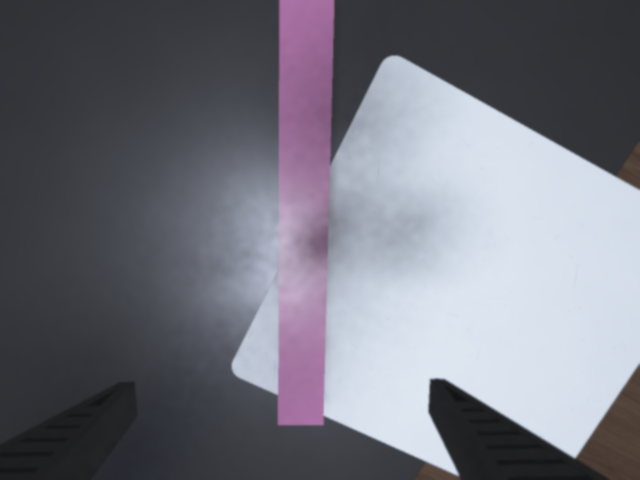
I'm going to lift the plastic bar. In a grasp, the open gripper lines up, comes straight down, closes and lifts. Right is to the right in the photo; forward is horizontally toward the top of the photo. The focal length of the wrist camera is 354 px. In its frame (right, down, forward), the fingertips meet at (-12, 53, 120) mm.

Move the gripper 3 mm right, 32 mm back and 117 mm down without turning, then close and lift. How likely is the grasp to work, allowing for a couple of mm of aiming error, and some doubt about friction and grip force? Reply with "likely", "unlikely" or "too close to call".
likely
